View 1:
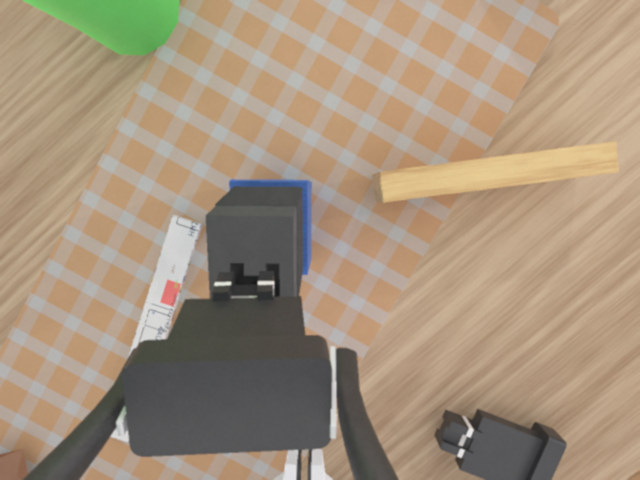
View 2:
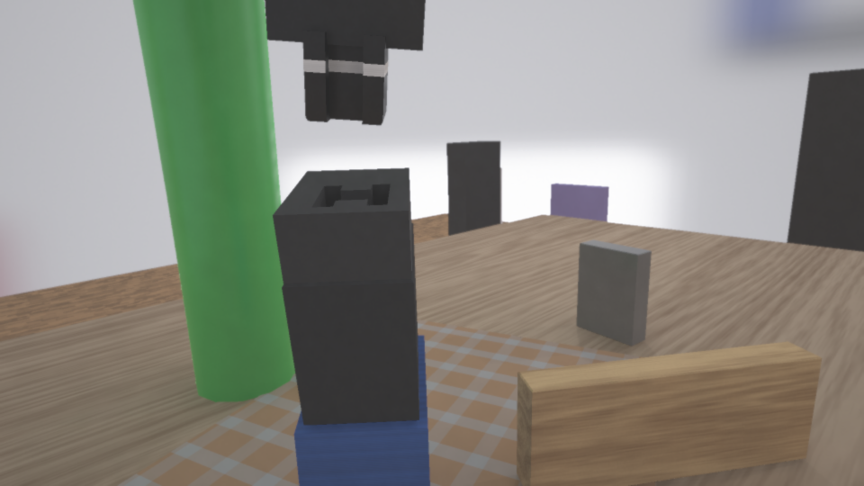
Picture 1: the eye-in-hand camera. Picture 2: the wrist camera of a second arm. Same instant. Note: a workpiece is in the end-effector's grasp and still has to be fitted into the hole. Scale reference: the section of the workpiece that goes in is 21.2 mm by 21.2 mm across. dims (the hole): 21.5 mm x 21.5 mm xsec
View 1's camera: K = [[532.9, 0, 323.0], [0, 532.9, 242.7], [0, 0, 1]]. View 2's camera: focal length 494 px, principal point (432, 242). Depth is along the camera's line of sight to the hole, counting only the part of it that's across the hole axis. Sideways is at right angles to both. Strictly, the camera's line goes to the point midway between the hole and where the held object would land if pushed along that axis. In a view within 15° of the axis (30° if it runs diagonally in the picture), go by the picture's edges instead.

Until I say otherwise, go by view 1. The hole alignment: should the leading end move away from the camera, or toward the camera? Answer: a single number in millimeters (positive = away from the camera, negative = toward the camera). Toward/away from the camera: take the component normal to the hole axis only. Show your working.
View 1: leading end at (247, 295), hole at (255, 286)
View 2: leading end at (348, 117), hole at (353, 194)
Let g be the gap along the axis, d the offset away from view 1's camera, and s the offset to the right in view 1
s ≈ -1.6 mm
In view 1 it looks 4.5 mm out along the axis: 0.37 g + 0.93 d + 0.01 s = 4.5
In view 2 it looks 22.8 mm out along the axis: 0.96 g - 0.25 d - 0.14 s = 22.8
Solving: g = 22.5 mm, d = -4.1 mm
So: +4.1
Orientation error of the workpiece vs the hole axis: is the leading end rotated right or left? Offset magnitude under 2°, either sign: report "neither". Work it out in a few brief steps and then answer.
Leading end at (247, 295)
50 mm back along its center line: (238, 356)
If it were straight, that would be at (223, 355)
The difference has a component of 14.2 px right
At about 3.28 px/mm, that's 14.2 / 3.28 = 4.3 mm
Its tail end leans asin(4.3 / 50) = 5° that way, so its leading end points left
So: left
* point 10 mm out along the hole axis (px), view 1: (252, 294)
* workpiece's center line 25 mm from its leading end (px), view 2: (348, 25)
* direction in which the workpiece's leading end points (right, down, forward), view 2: [-0.07, 0.92, 0.39]
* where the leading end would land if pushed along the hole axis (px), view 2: (355, 190)
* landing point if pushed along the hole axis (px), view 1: (255, 277)
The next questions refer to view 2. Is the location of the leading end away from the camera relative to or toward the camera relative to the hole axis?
away
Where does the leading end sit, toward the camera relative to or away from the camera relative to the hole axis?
away
